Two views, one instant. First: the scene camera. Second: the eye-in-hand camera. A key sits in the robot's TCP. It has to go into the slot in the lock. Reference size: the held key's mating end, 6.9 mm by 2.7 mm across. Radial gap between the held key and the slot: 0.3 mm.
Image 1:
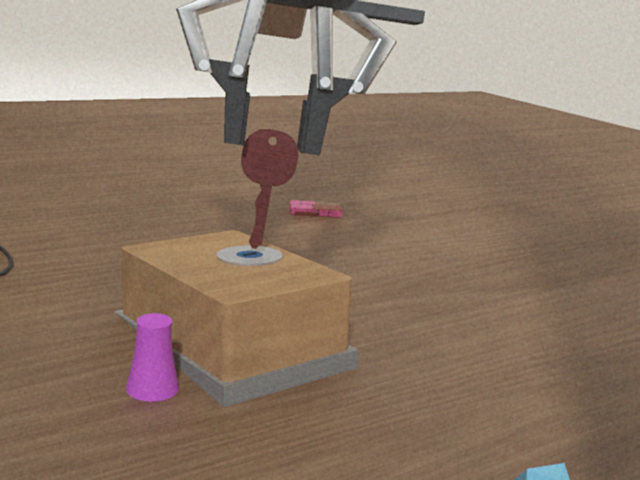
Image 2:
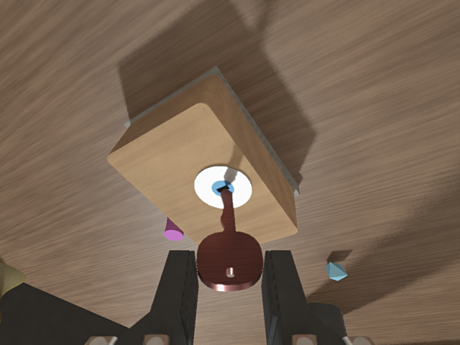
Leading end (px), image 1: (253, 248)
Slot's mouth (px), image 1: (249, 254)
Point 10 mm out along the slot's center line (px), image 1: (249, 234)
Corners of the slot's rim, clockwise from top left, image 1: (241, 254), (254, 252), (258, 254), (244, 256)
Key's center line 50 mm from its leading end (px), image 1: (271, 145)
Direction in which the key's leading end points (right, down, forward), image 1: [-0.18, 0.97, 0.14]
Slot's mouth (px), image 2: (222, 188)
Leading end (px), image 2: (225, 191)
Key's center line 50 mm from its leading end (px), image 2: (230, 270)
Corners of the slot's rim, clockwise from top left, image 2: (215, 189), (226, 184), (230, 188), (218, 193)
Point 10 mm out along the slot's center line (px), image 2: (220, 202)
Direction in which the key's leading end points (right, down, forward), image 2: [-0.05, -0.56, 0.83]
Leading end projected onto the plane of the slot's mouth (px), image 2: (226, 187)
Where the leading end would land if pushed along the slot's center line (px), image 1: (253, 253)
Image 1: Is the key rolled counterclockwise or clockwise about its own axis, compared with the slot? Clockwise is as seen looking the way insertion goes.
Clockwise
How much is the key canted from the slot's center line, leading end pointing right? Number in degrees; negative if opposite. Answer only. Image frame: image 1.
-9
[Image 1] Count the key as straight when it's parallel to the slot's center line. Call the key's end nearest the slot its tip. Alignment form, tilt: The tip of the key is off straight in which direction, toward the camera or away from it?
The tip is off straight by 6° toward the camera.
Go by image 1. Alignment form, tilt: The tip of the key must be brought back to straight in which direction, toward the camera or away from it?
The tip must be brought back 6° away from the camera.
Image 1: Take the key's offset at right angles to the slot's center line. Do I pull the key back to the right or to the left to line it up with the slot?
left
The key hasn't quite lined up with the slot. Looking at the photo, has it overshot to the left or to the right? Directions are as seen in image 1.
It has overshot to the right.
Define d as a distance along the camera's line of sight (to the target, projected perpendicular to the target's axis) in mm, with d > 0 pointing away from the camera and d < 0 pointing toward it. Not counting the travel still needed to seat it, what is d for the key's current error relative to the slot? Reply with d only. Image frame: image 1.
1.2
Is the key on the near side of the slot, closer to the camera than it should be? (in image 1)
No
